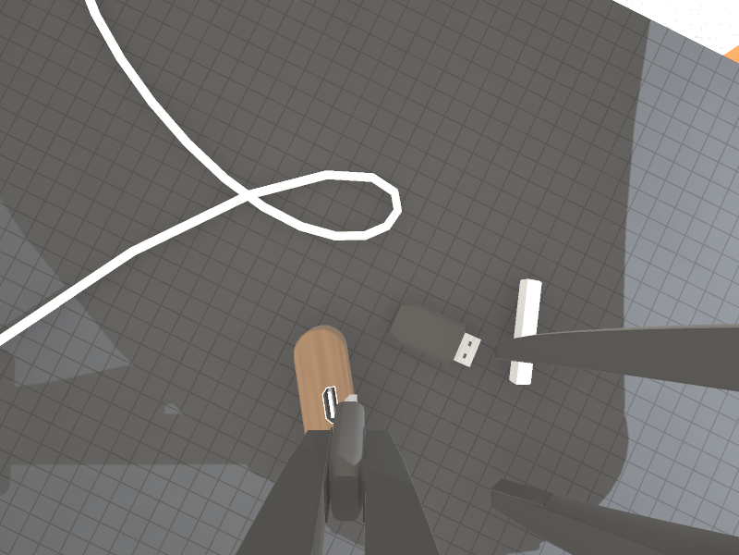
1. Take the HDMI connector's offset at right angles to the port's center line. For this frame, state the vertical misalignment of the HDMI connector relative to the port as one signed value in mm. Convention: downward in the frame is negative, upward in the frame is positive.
+5 mm
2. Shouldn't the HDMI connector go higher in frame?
No
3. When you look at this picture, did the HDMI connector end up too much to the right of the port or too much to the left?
right
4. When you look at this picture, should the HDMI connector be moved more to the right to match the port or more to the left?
left
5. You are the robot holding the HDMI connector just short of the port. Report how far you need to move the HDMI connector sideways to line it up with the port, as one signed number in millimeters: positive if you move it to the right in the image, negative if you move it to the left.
-9 mm
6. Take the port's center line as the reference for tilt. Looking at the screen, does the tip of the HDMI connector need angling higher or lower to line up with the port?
Lower
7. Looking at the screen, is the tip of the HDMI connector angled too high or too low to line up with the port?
Too high
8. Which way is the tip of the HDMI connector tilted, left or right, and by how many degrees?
Right, 2 degrees
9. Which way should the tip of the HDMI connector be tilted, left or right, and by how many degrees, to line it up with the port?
Left, 2 degrees
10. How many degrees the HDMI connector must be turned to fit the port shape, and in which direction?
8° counterclockwise
